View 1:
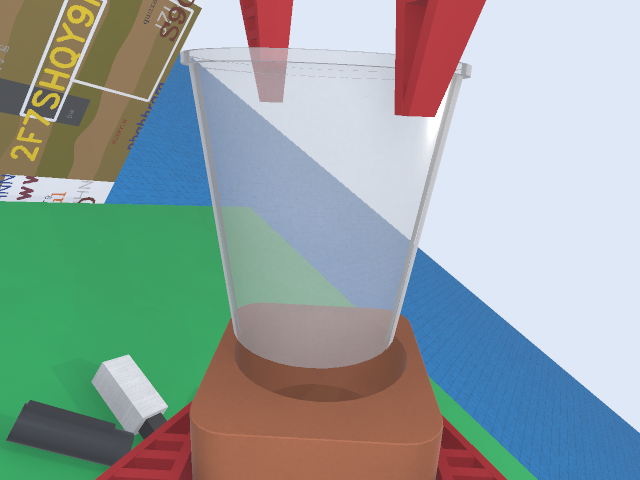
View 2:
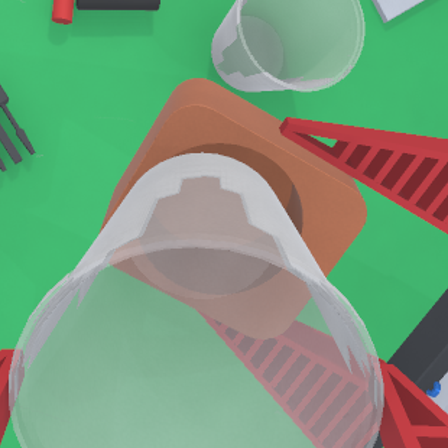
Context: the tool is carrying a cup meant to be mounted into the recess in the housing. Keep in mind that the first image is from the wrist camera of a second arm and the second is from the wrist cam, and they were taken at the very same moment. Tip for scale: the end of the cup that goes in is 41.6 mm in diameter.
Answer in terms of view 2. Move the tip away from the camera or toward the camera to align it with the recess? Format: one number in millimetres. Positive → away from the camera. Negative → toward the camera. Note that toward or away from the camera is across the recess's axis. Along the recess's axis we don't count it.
+0.3
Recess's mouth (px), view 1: (320, 348)
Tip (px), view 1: (314, 323)
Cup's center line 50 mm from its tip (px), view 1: (323, 127)
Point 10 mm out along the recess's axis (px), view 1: (322, 312)
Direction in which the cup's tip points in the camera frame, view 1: [-0.05, 0.95, 0.30]
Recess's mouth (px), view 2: (219, 221)
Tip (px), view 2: (201, 229)
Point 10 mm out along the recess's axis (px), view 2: (219, 240)
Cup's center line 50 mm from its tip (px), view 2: (197, 353)
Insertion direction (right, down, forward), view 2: [0.02, -0.32, 0.95]
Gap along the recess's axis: 4.8 mm
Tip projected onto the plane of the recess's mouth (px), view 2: (202, 220)
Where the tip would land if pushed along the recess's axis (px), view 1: (313, 340)
